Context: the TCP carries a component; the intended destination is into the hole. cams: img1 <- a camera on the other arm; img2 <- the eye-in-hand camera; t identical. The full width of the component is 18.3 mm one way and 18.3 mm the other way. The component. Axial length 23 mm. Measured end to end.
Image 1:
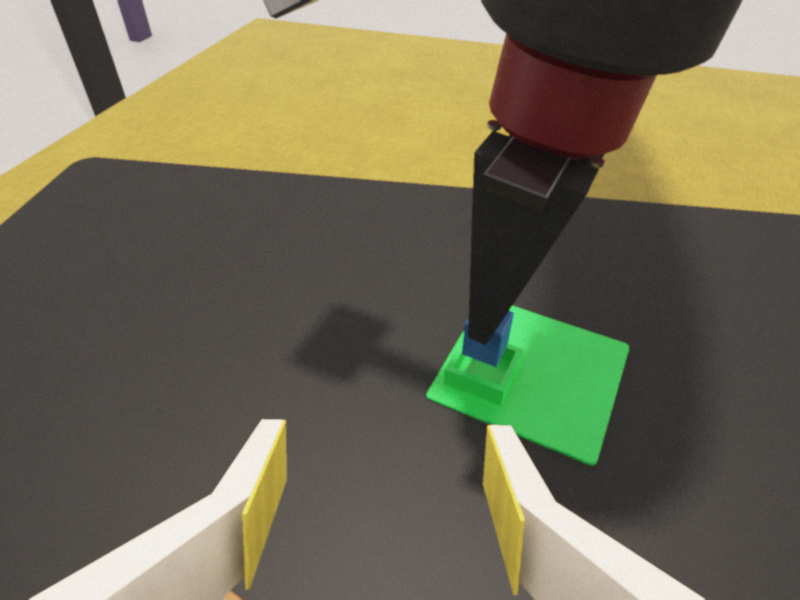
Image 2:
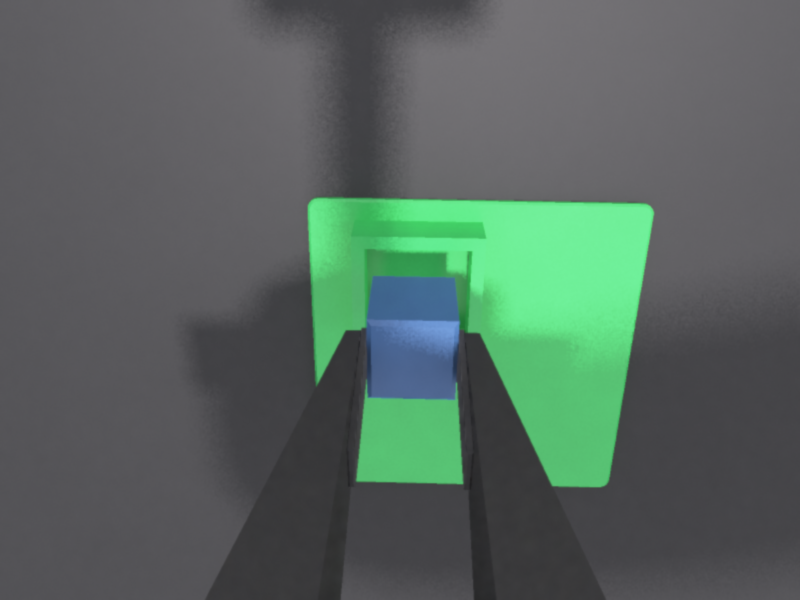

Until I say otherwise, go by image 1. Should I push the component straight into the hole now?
Yes. It's lined up and straight, so guide it straight in.

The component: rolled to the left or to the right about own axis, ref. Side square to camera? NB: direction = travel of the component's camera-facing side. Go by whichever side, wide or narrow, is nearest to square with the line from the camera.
Left

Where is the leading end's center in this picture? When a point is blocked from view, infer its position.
(484, 349)

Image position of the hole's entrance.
(484, 359)

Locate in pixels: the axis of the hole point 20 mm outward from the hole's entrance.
(489, 332)

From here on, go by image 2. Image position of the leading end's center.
(413, 311)

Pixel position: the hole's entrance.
(417, 298)

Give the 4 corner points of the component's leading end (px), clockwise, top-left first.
(377, 278), (450, 279), (447, 343), (377, 341)

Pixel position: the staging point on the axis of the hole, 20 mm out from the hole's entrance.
(416, 338)

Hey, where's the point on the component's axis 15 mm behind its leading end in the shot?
(412, 343)

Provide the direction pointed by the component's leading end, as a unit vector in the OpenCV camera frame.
[0.03, -0.43, 0.90]

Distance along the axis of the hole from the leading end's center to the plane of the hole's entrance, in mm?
7.7 mm

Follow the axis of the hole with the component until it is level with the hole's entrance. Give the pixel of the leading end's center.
(413, 297)

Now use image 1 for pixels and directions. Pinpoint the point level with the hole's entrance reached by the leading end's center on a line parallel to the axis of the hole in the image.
(483, 359)

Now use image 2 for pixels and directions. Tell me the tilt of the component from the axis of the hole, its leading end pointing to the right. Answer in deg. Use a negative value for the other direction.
0
